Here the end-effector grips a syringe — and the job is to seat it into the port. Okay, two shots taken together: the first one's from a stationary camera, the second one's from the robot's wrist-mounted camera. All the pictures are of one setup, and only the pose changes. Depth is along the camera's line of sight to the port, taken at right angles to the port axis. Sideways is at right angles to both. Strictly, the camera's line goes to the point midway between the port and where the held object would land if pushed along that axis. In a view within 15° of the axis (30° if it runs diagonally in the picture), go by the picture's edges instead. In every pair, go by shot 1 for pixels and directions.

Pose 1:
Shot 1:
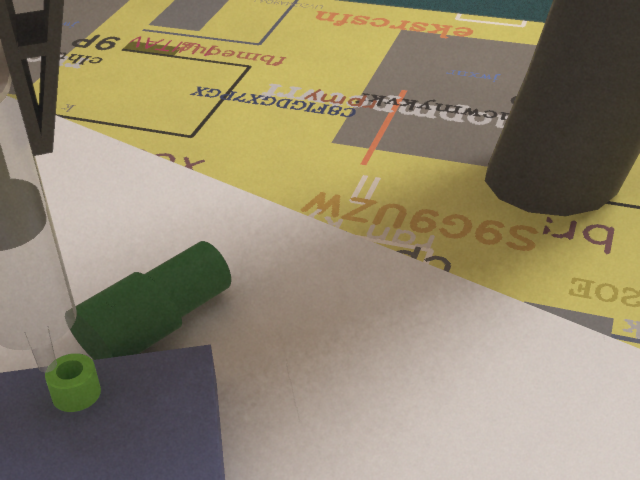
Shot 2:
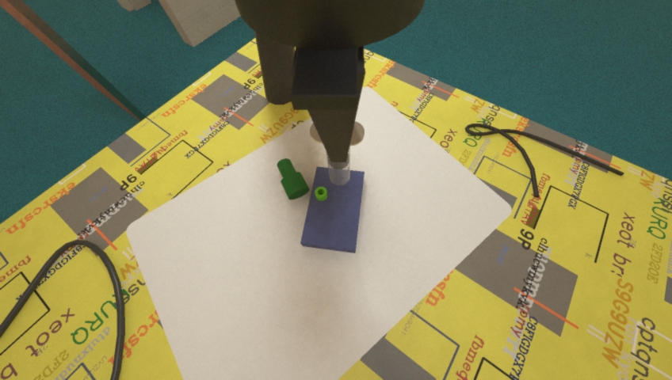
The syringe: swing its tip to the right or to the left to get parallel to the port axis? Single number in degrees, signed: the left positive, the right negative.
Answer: 0

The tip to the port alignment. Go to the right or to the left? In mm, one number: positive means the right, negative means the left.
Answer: 5

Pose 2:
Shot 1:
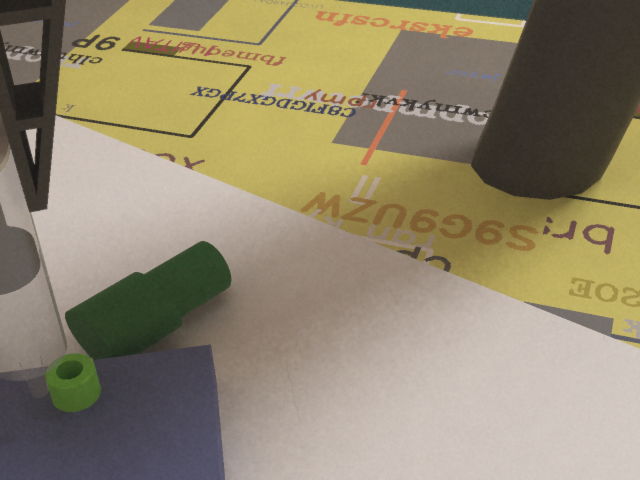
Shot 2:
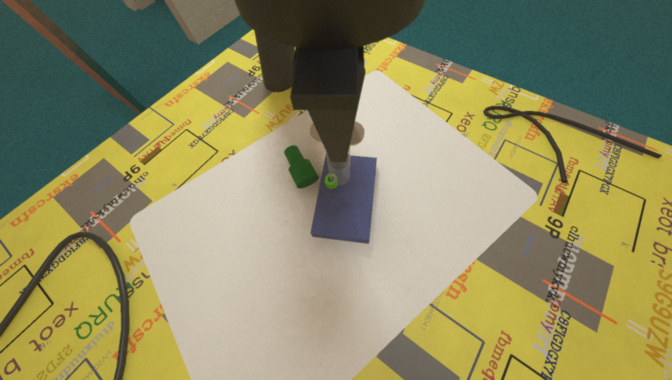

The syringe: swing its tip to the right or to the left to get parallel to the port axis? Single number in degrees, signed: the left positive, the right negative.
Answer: 0

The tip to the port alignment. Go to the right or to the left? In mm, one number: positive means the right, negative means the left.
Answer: 9

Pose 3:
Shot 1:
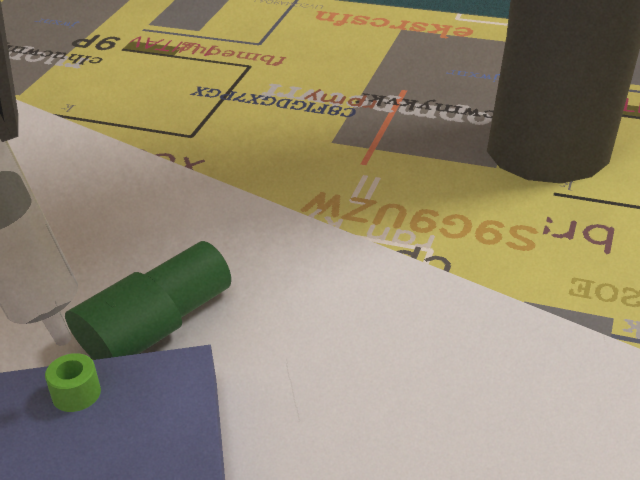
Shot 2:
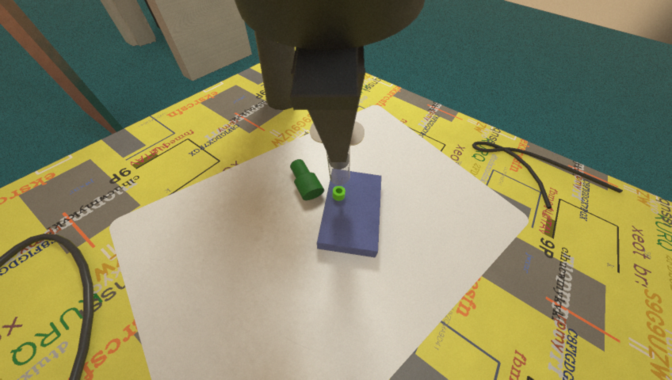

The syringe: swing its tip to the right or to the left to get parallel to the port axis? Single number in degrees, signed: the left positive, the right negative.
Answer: 9

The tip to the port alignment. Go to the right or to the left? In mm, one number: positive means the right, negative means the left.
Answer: -1
